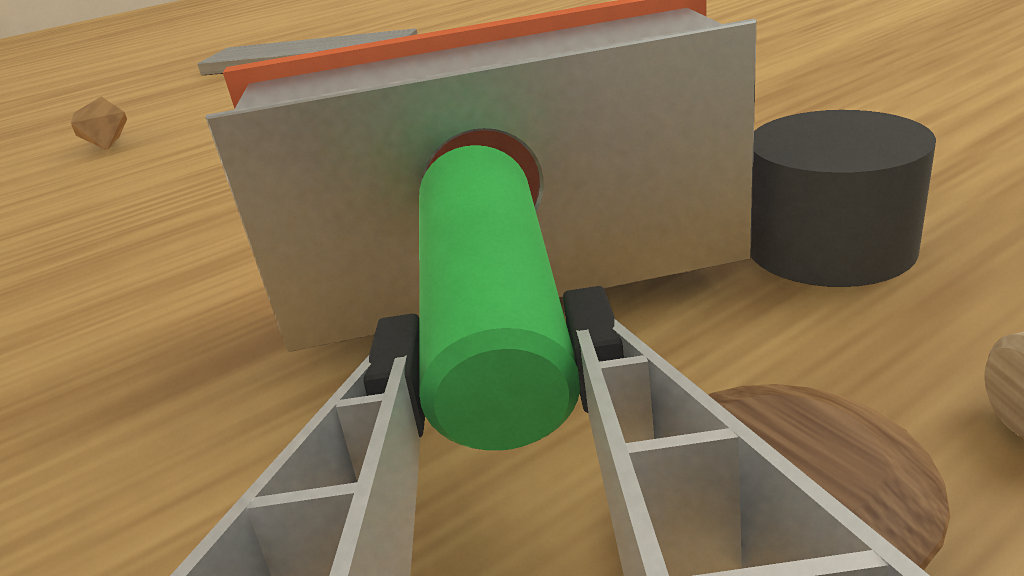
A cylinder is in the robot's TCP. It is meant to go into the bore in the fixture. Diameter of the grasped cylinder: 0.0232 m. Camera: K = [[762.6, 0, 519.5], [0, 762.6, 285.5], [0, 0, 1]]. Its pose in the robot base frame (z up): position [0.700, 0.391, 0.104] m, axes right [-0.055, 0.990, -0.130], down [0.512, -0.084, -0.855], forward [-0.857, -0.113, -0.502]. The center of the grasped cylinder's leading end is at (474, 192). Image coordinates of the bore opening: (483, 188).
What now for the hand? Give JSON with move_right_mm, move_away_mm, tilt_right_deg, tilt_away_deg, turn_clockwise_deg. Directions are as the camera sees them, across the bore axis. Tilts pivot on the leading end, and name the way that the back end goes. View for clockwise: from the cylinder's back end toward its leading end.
{"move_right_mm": 2.1, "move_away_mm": 1.2, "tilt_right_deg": 4, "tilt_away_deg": -4, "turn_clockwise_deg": 0}
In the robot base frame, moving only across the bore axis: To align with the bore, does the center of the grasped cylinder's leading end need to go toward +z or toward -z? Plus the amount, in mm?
1 mm -z
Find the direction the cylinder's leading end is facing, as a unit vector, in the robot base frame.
[-0.98, -0.16, 0.07]
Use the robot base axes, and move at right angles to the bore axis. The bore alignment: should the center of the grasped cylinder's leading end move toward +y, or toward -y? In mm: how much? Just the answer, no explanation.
2 mm +y
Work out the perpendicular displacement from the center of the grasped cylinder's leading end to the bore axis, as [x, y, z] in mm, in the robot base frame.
[-0.5, 2.2, -0.9]
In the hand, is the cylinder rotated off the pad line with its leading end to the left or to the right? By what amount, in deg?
2.2° left
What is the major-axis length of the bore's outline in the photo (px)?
117
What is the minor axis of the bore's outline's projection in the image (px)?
109
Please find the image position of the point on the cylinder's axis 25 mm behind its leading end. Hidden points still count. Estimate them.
(482, 253)
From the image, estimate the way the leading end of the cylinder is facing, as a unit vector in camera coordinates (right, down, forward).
[-0.11, -0.55, 0.83]
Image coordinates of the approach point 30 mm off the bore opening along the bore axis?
(503, 249)
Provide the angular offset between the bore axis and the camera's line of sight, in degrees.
22.8
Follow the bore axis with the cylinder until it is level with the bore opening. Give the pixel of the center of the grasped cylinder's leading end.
(472, 186)
